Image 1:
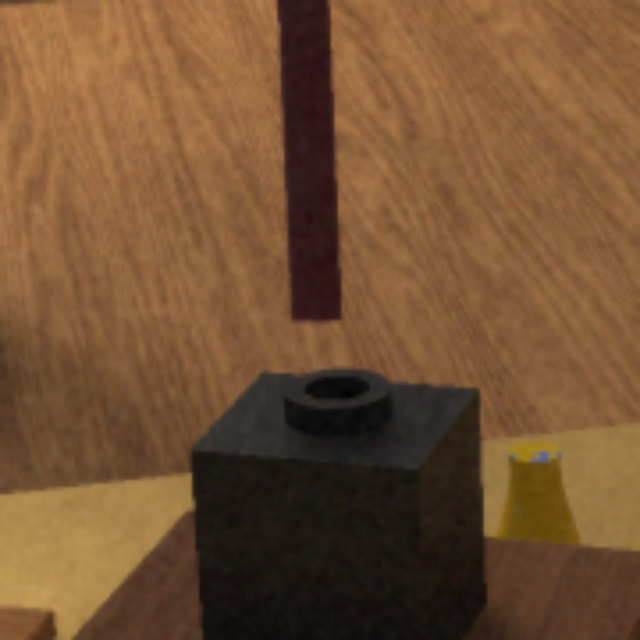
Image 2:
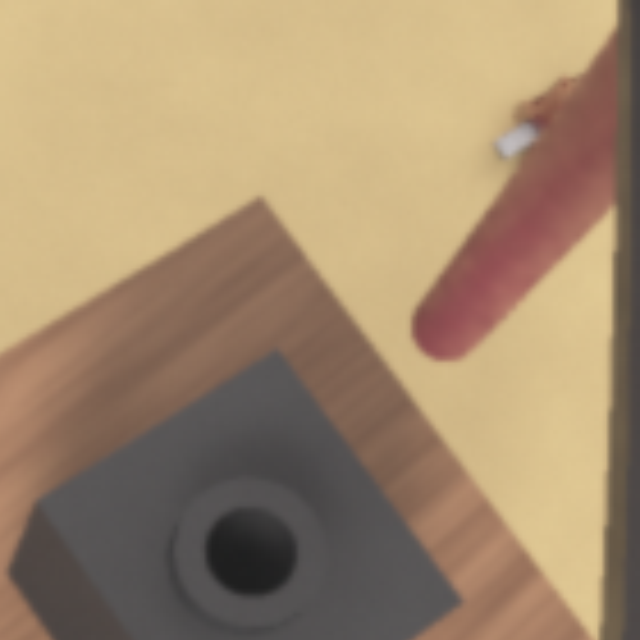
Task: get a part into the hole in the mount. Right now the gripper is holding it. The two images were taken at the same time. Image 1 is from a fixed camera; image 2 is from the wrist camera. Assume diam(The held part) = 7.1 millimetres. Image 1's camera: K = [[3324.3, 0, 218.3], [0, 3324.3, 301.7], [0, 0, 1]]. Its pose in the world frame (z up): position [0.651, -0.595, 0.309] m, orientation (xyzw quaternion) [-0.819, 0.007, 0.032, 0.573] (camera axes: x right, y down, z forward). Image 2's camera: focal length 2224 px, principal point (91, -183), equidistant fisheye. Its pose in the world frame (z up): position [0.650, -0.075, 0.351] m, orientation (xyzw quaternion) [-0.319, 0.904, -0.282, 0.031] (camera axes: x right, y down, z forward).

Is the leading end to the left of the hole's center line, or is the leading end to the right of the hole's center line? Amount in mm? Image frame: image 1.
Left, 2.4 mm

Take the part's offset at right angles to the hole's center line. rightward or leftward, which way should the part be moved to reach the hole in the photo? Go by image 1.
rightward

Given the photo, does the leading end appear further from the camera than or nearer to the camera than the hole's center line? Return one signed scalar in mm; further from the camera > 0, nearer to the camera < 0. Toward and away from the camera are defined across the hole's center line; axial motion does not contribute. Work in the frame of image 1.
-24.1

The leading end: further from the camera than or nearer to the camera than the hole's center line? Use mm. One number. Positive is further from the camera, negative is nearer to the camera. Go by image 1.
-24.1

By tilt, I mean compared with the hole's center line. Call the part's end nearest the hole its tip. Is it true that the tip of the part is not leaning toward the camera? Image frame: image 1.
No

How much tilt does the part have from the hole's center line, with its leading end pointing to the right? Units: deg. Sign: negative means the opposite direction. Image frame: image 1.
-0.7
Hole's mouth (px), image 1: (337, 388)
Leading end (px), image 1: (316, 319)
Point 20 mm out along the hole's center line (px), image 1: (330, 258)
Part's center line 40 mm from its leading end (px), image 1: (304, 26)
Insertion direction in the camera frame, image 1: [0.06, 0.94, 0.34]
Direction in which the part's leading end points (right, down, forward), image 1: [0.04, 0.99, 0.12]
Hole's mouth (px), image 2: (251, 551)
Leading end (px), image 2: (446, 326)
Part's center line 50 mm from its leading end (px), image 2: (532, 224)
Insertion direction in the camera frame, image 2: [-0.12, 0.53, 0.84]
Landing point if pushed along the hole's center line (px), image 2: (396, 387)
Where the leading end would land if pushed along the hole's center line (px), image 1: (323, 452)

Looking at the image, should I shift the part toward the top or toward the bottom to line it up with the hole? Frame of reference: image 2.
Shift it toward the bottom of the image.

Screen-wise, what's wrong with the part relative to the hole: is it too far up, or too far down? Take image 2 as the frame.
It's too far up on the screen.
